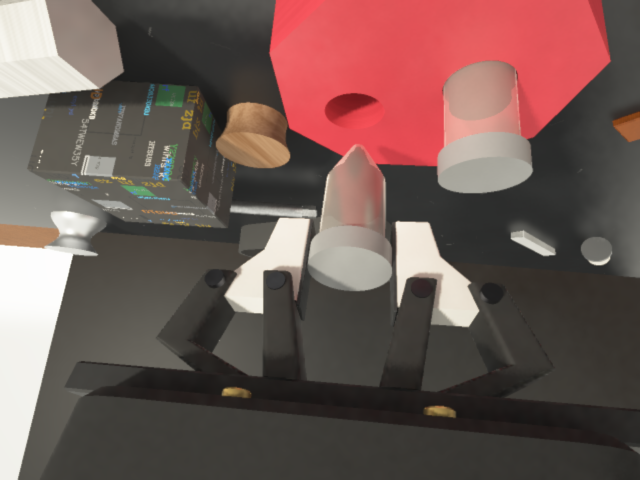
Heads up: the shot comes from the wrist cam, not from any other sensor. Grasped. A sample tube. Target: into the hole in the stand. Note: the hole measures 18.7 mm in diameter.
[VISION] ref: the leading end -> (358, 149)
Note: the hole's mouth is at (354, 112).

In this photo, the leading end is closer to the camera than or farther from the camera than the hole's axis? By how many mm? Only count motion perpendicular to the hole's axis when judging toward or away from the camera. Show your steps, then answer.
Leading end at (358, 149), hole at (354, 112)
Gap along the axis ≈ 7.6 mm
Pushed straight in, it lands at (359, 129)
Its miss has a component of 16.7 px farther from the camera
Scale that way ≈ 1.76 px/mm
Offset = 16.7 / 1.76 = 9.5 mm
So: Farther, 9.5 mm

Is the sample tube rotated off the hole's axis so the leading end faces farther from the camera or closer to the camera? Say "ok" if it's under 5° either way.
Farther

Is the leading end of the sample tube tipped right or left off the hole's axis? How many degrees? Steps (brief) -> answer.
Leading end at (358, 149)
30 mm back along its center line: (353, 218)
If it were straight, that would be at (354, 236)
The difference has a component of 2.0 px left
At about 3.35 px/mm, that's 2.0 / 3.35 = 0.6 mm
Its back end leans asin(0.6 / 30) = 1° that way, so its leading end points right
So: Right, 1°
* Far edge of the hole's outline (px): (353, 129)
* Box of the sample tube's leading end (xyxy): [351, 144, 365, 154]
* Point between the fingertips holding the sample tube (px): (352, 230)
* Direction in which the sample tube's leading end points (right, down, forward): [0.10, -0.81, 0.58]
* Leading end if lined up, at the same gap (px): (353, 134)
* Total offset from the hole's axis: 9.7 mm
